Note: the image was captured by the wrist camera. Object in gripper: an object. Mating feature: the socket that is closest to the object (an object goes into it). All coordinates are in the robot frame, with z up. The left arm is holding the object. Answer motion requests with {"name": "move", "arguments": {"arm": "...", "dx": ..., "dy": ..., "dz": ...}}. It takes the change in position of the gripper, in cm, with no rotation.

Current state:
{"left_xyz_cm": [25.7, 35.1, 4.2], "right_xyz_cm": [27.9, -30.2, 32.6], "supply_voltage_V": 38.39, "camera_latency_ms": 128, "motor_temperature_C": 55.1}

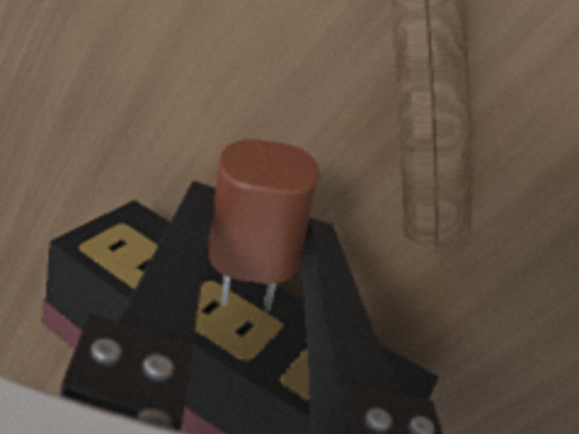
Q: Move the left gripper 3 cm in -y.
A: {"name": "move", "arguments": {"arm": "left", "dx": 0.0, "dy": -3.0, "dz": 0.0}}
